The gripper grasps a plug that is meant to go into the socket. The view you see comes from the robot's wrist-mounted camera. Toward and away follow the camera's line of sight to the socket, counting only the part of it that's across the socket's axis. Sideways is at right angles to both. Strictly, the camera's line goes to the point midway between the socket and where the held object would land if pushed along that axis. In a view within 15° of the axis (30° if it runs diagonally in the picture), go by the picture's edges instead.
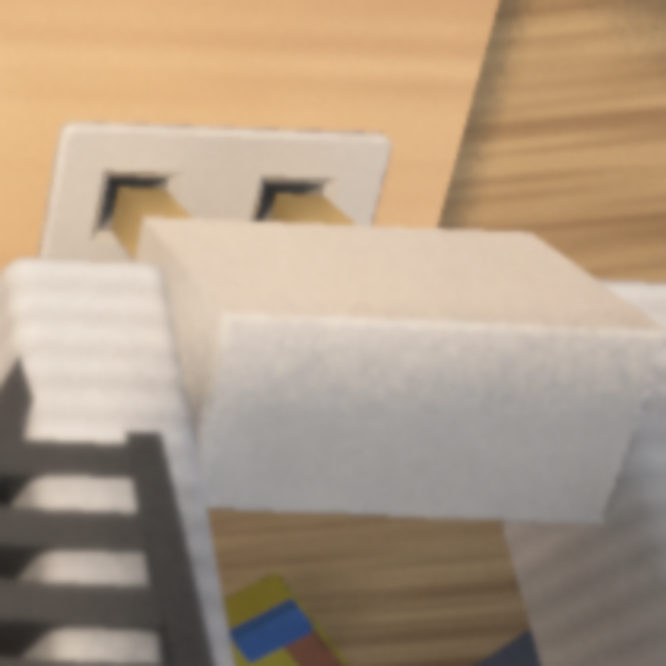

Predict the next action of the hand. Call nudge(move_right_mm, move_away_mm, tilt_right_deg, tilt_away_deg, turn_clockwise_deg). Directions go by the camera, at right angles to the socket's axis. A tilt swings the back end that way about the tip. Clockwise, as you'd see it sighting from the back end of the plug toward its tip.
nudge(0.0, -0.1, 0, 0, 0)
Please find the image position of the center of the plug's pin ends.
[216, 213]
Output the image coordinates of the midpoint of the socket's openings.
[214, 211]
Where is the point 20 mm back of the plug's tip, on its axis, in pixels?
[332, 332]
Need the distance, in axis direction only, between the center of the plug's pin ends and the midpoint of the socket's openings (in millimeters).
0.2
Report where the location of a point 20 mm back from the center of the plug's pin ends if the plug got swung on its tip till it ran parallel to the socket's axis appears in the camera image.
[334, 332]
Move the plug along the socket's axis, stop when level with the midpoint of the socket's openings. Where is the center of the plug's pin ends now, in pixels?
[215, 212]
